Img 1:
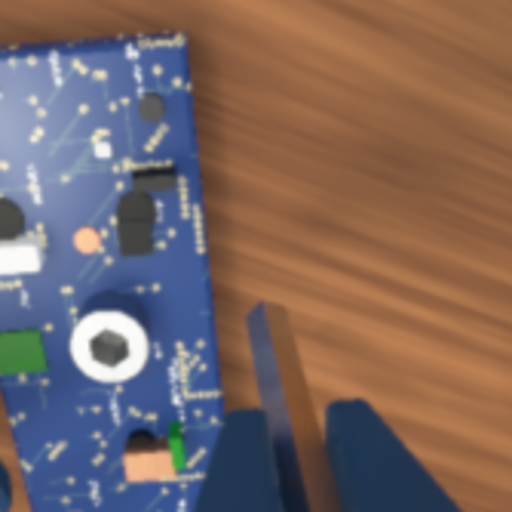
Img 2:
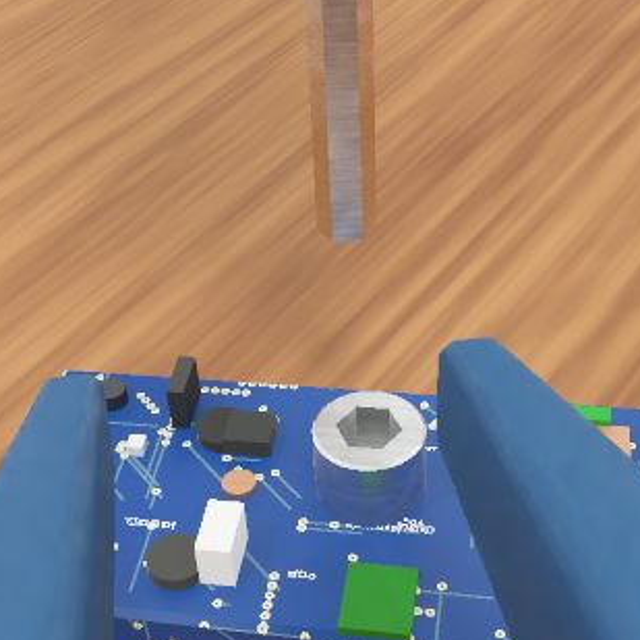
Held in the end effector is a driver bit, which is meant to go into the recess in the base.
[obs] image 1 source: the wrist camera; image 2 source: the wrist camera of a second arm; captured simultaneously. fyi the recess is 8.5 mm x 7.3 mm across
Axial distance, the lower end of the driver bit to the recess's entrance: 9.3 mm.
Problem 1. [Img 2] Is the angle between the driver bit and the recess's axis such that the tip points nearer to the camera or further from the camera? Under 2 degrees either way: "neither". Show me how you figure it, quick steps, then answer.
Tip at [346, 229]
30 mm back along its center line: [339, 20]
If it were straight, that would be at [338, 22]
The difference has a component of 1.7 px further from the camera
At about 3.74 px/mm, that's 1.7 / 3.74 = 0.5 mm
Its tail end leans asin(0.5 / 30) = 1° that way, so its tip points nearer to the camera
Answer: neither
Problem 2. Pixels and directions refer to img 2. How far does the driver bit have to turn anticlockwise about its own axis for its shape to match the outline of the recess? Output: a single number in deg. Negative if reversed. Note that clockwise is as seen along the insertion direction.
-10
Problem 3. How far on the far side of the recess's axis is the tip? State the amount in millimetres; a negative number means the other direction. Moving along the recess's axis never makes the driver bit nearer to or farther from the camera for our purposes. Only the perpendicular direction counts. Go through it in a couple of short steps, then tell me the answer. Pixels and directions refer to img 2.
Img 2: tip at [346, 229], recess at [368, 427]
Img 1: tip at [267, 320], recess at [109, 348]
Let g be the gap along the axis, d the offset away from img 2's camera, and s the offset to the right in img 2
s ≈ -2.1 mm
In img 2 it looks 27.4 mm out along the axis: 0.72 g + 0.69 d + 0.01 s = 27.4
In img 1 it looks 25.7 mm across the axis (right is positive): 0.89 d + 0.45 s = 25.7
Solving: g = 9.4 mm, d = 29.9 mm
Answer: 29.9
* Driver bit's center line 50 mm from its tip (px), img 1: [303, 475]
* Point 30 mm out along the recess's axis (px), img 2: [363, 227]
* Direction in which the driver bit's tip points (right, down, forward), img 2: [0.09, 0.73, 0.68]
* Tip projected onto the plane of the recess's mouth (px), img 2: [348, 283]
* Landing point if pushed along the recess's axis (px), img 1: [263, 300]
